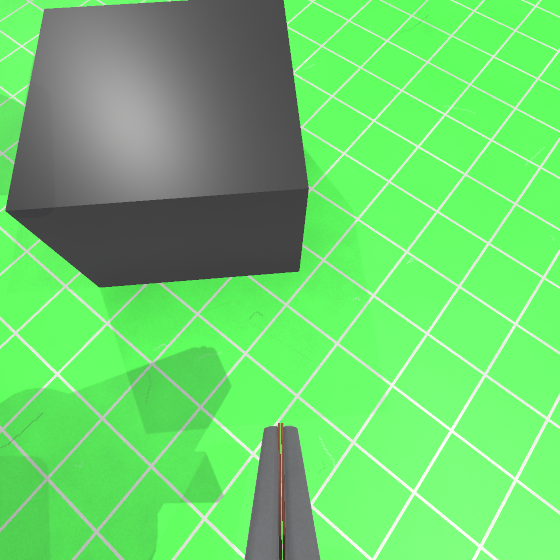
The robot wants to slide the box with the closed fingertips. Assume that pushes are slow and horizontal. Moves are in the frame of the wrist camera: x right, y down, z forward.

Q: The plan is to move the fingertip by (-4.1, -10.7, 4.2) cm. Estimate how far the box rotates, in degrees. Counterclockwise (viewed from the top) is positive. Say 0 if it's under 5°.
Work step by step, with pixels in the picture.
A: The push goes from (280, 438) to (182, 144).
In the picture, it goes mostly up.
The center of mass is at (183, 152). Projected to the push's height, it's at (180, 142).
The push's line passes through the center of mass.
Pushing up, through the center of mass, slides it with almost no turn.
Answer: 0
